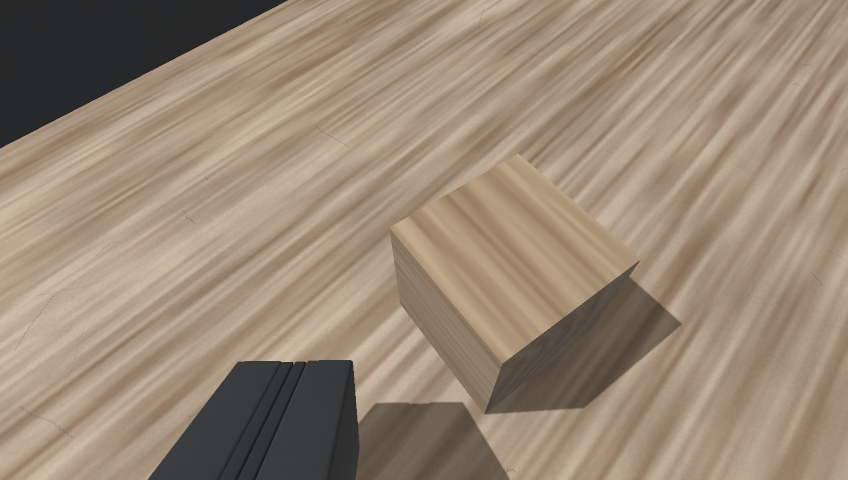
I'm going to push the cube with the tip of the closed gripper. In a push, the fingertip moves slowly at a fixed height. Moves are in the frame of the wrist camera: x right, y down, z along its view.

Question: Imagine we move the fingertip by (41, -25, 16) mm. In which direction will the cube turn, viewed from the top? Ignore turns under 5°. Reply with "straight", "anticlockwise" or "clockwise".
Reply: straight

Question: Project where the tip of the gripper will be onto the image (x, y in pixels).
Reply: (478, 283)

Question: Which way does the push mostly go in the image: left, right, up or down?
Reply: right

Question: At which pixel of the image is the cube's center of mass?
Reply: (501, 285)

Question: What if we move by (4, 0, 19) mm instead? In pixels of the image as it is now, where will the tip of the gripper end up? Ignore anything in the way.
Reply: (334, 380)

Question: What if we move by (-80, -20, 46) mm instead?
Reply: (88, 291)
